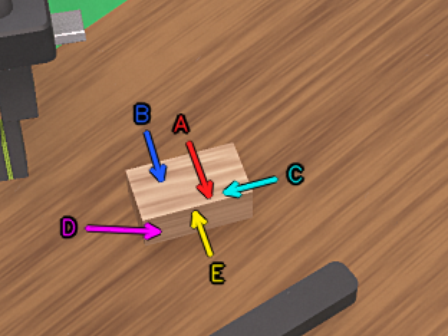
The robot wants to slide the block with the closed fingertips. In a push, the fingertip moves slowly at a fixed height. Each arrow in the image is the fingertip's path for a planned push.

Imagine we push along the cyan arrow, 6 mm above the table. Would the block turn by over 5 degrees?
No
